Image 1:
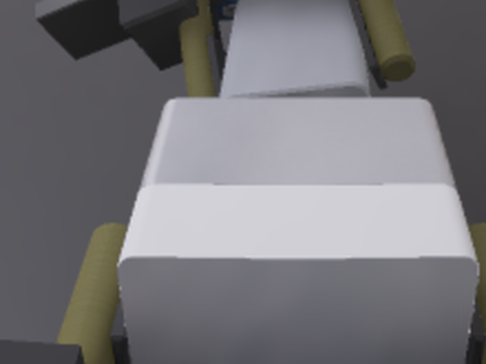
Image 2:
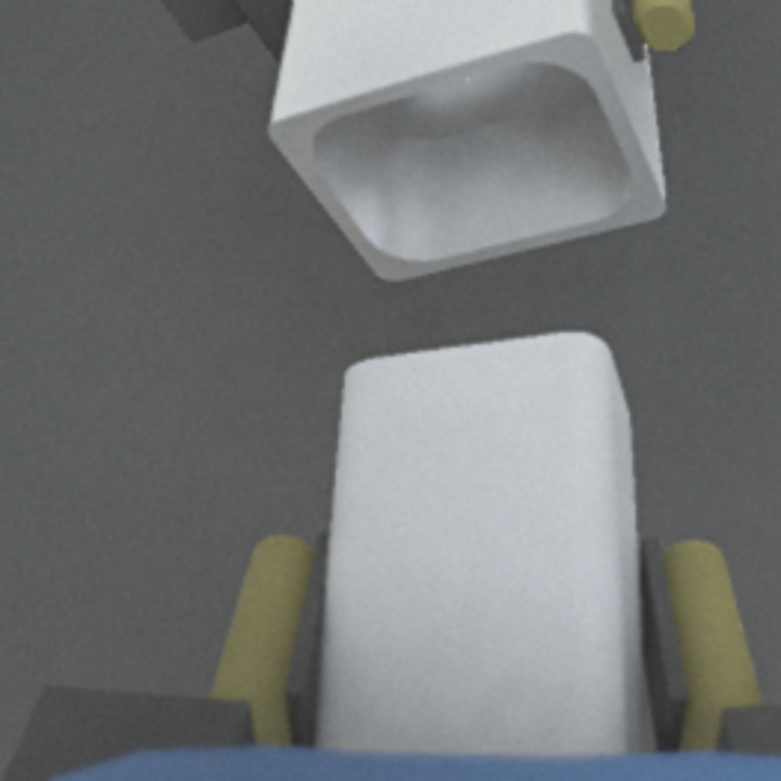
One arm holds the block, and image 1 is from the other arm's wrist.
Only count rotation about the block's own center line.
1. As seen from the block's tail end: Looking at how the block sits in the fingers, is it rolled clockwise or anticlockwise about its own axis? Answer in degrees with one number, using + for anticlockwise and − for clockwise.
+15

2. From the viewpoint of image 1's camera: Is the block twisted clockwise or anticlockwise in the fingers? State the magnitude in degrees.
15 degrees clockwise

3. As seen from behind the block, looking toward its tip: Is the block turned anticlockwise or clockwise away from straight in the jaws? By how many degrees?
15 degrees anticlockwise

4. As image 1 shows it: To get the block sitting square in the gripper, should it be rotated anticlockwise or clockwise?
anticlockwise
